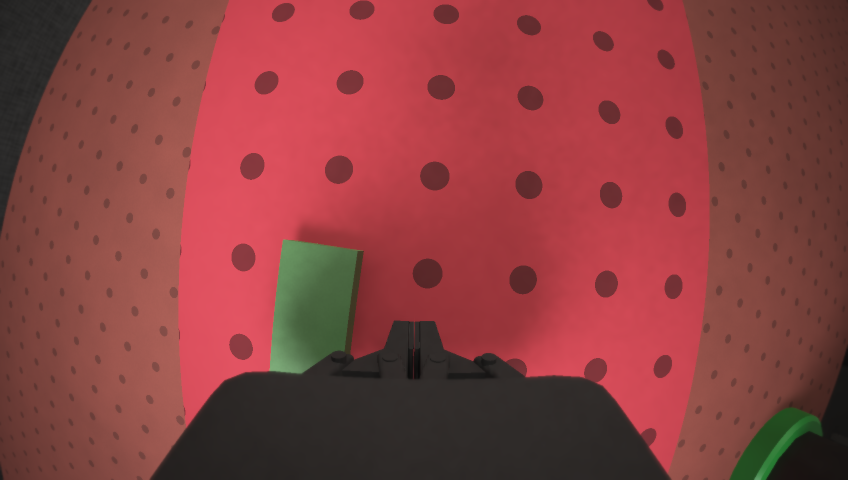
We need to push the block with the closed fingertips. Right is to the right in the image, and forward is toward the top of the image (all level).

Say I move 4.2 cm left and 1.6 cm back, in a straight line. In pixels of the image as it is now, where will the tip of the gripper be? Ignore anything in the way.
(306, 374)

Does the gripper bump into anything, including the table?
Yes.
